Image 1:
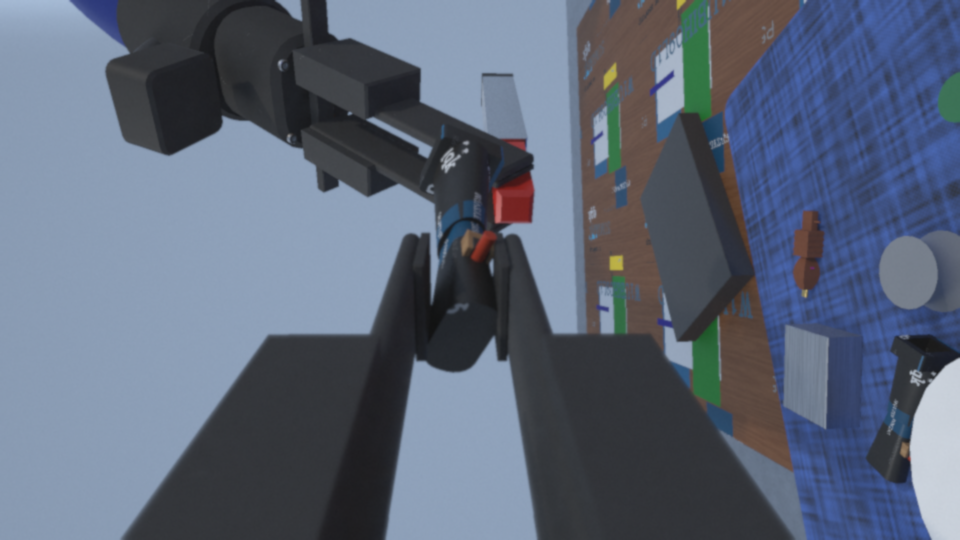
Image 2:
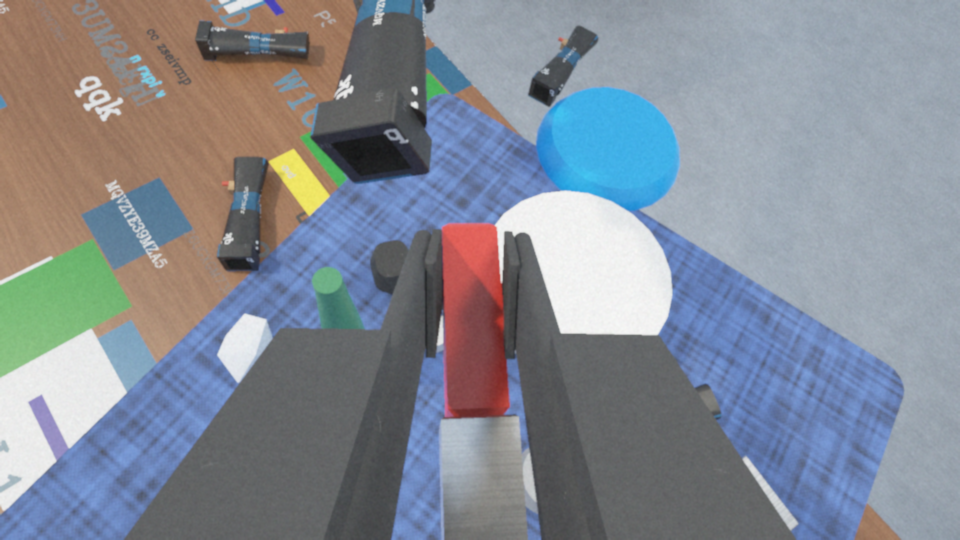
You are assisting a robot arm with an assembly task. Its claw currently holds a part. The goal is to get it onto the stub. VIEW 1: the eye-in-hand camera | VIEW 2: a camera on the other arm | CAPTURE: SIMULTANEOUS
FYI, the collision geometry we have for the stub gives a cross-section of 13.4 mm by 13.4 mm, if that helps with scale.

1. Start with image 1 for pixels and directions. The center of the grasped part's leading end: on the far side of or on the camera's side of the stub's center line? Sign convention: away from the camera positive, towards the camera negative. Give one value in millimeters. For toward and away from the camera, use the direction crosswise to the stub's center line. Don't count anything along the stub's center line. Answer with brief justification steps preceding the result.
Image 1: leading end at [461, 161], stub at [515, 209]
Image 2: leading end at [372, 156], stub at [467, 232]
Let g be the gap along the axis, d the offset away from image 1's camera, and s the offset to the right in image 1
s ≈ -16.7 mm
In image 1 it looks -17.7 mm out along the axis: 0.49 g + 0.87 d + 0.07 s = -17.7
In image 2 it looks 18.2 mm out along the axis: 0.9 g - 0.09 d - 0.44 s = 18.2
Solving: g = 9.6 mm, d = -24.4 mm
Answer: -24.4

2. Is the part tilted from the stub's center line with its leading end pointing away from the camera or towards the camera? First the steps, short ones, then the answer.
If it were straight, the part would be seen about 24° from end-on
It's seen about 29° from end-on
Its rear end leans 29 - 24 = 5° away from the camera, so its leading end points towards the camera
Answer: towards

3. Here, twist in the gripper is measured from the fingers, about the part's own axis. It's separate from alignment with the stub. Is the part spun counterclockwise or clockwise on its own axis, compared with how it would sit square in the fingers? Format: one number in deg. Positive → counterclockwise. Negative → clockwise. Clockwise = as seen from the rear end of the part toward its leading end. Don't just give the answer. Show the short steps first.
Across its leading end, its midline runs from [431, 149] to [490, 172]
Square in the fingers, that would run from [429, 161] to [493, 161]
So it's rolled about 23° clockwise
Answer: -23

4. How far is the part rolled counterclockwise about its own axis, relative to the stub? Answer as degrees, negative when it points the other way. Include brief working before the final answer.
Across its leading end, its midline runs from [431, 149] to [490, 172]
Matched to the stub, that would run from [429, 161] to [493, 161]
So it's rolled about 23° clockwise
Answer: -23
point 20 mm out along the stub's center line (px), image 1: [519, 238]
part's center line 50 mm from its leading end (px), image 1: [461, 260]
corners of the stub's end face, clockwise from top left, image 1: [501, 196], [530, 196], [528, 221], [500, 221]
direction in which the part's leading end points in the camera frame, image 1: [-0.03, -0.65, 0.76]
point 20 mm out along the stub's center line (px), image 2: [464, 165]
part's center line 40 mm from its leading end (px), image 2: [390, 23]
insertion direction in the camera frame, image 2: [0.05, 0.92, -0.38]
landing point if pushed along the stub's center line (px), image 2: [371, 194]
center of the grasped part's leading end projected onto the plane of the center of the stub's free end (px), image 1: [461, 149]
